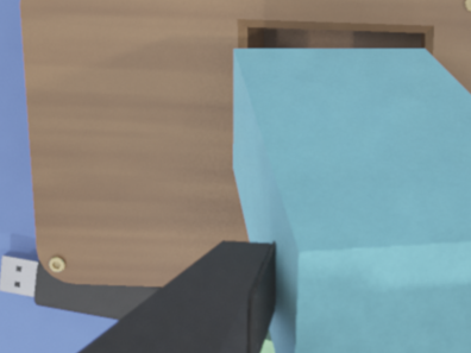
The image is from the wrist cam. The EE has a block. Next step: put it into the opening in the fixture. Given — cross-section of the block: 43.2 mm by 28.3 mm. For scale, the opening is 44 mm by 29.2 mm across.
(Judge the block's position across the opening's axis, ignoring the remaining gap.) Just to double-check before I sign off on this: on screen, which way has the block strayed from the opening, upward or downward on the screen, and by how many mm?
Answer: Downward, 1.7 mm
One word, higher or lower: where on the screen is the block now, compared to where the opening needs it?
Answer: lower
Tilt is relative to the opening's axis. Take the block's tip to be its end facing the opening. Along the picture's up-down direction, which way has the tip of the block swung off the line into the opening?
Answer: Upward
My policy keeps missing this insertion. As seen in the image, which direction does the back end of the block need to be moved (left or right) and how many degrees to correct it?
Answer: Left, 15 degrees
